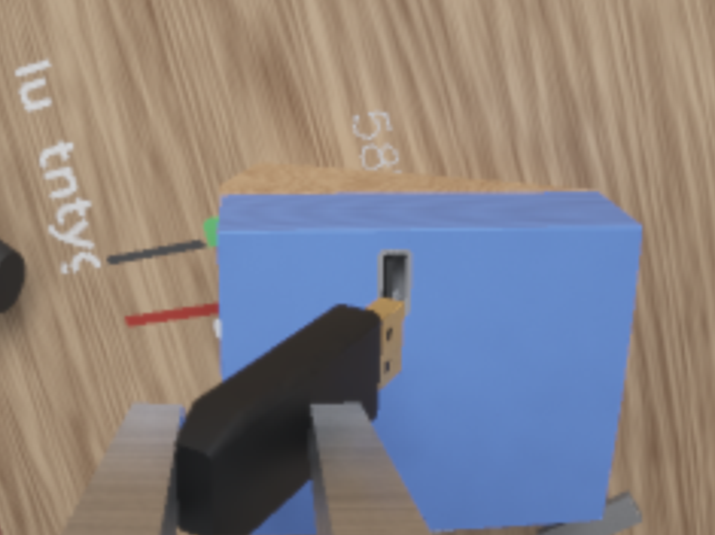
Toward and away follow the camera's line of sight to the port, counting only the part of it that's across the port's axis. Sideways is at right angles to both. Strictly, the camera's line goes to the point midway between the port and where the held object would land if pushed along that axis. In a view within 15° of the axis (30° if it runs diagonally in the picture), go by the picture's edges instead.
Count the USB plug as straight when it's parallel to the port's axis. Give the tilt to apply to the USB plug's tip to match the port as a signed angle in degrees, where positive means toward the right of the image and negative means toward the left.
-30°
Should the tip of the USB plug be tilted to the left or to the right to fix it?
The tip should be tilted to the left.
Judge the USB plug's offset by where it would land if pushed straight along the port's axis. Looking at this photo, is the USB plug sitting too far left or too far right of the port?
It's sitting too far left.
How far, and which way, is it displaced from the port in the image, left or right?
4 mm left
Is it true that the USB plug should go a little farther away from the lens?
Yes
